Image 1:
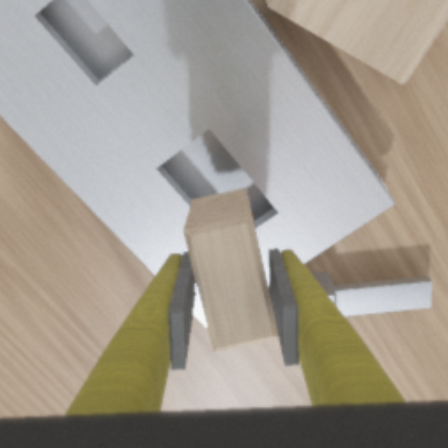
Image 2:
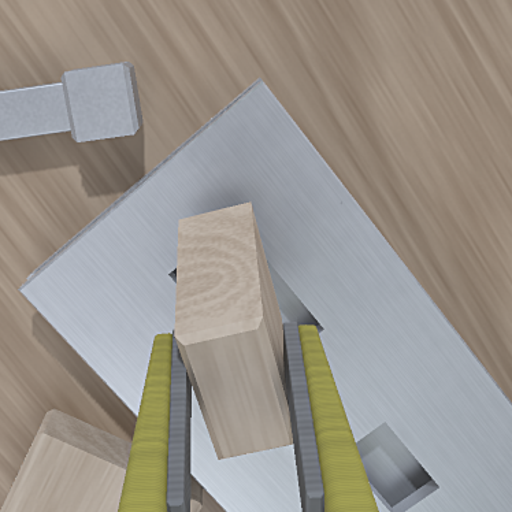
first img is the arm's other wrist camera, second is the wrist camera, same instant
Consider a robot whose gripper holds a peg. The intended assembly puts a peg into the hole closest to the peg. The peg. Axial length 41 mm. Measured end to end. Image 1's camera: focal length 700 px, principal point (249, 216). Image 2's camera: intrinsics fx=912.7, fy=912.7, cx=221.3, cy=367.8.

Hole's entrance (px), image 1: (218, 191)
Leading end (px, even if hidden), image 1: (230, 242)
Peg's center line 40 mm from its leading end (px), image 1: (232, 285)
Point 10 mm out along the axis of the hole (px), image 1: (218, 207)
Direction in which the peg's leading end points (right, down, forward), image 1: [-0.03, -0.18, 0.98]
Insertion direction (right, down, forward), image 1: [-0.04, -0.45, 0.89]
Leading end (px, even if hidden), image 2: (231, 267)
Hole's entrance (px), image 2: (247, 302)
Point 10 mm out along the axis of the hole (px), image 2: (248, 316)
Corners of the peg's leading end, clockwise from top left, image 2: (186, 220), (245, 206), (274, 310), (218, 322)
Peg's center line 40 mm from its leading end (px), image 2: (239, 393)
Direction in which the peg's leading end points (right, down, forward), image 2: [-0.02, -0.59, 0.80]
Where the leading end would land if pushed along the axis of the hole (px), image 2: (231, 255)
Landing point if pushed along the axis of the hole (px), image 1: (230, 225)
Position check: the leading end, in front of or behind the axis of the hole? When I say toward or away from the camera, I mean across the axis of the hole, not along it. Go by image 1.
Behind
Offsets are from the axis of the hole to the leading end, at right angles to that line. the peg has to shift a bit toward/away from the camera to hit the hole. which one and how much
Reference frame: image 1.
toward, 10.1 mm
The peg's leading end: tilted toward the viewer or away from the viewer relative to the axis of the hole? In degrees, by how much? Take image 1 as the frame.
Away, 16°
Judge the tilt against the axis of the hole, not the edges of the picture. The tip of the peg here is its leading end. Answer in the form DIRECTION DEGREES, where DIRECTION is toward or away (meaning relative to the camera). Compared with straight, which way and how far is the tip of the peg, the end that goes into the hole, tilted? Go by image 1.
away 16
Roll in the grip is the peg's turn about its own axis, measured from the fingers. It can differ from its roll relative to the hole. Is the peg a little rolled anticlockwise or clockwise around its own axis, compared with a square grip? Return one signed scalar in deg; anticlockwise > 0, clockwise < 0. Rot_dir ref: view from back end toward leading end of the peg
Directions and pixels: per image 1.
11
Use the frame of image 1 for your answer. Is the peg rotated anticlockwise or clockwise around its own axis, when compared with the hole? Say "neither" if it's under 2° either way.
Clockwise
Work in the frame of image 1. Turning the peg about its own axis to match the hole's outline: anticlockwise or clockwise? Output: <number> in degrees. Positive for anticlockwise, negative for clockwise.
25
